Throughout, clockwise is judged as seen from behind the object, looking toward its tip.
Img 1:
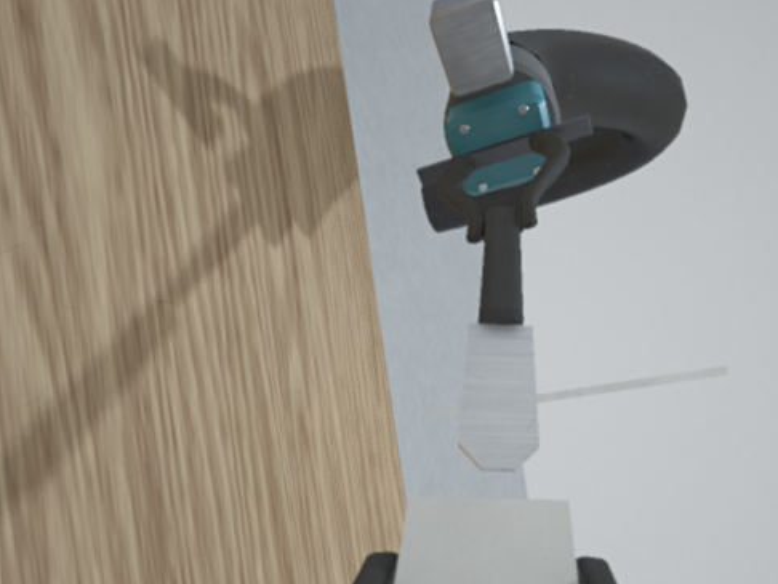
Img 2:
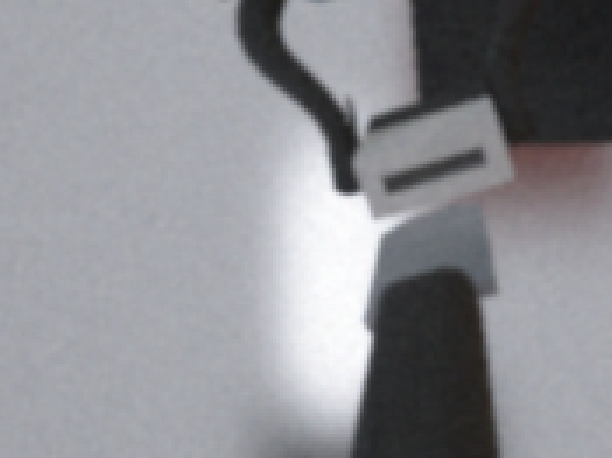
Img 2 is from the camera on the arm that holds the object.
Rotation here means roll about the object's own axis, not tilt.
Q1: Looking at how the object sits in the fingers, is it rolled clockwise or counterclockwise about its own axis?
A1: Counterclockwise

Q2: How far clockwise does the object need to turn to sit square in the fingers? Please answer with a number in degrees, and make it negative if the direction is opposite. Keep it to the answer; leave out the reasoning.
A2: 18
